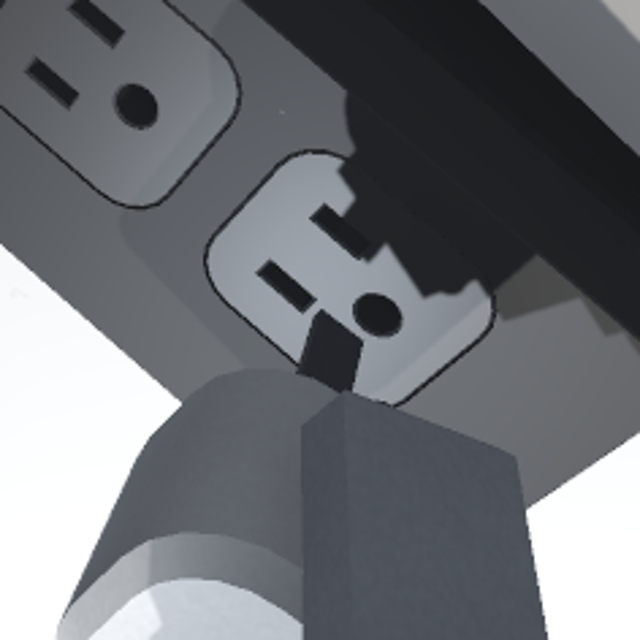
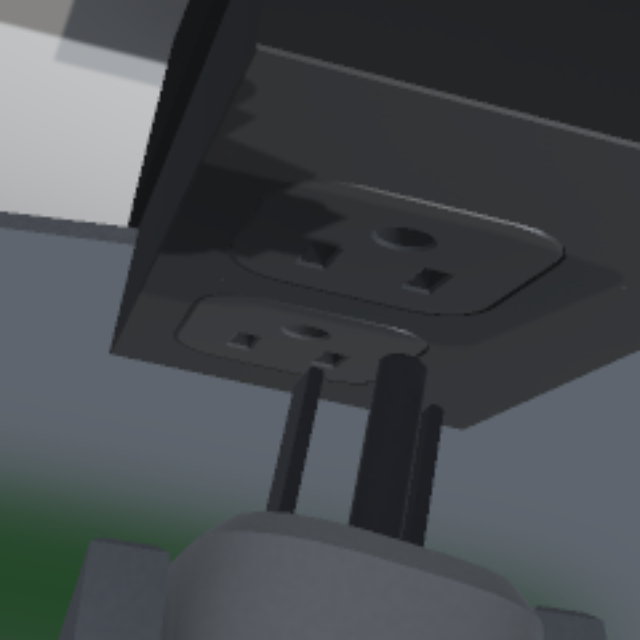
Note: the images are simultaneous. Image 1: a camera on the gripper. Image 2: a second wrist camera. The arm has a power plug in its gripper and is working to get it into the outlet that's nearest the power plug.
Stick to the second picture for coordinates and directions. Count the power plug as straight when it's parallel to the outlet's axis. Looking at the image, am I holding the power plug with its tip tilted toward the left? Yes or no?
No
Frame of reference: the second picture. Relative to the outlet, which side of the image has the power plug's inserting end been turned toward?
Right
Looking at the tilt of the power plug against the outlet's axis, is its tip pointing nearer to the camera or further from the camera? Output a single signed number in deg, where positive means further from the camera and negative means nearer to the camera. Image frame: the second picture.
6
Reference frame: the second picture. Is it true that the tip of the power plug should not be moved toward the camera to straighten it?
No
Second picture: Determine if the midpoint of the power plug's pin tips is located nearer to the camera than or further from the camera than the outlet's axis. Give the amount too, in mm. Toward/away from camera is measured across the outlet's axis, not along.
Nearer, 5 mm
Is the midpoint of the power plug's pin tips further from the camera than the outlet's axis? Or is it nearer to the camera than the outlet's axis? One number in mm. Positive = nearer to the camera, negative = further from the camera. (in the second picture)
5
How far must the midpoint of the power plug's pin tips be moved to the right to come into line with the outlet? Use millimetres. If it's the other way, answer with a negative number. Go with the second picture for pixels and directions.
-1
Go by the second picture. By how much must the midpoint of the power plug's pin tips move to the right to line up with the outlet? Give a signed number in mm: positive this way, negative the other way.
-1
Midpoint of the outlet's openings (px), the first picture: (343, 285)
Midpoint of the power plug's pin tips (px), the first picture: (341, 383)
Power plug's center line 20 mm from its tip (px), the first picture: (307, 518)
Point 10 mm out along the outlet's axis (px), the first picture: (319, 333)
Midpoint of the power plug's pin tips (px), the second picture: (384, 379)
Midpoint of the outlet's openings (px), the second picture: (387, 256)
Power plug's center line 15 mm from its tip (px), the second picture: (355, 539)
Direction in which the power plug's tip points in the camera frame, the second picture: [0.20, -0.78, 0.59]
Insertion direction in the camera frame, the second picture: [0.15, -0.85, 0.50]
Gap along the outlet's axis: 14 mm
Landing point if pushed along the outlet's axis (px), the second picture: (401, 241)
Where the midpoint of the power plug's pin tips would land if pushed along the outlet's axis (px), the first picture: (373, 310)
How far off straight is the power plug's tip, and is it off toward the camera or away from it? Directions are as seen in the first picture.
3°, away from the camera
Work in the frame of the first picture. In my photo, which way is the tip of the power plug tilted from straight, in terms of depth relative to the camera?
Away from the camera
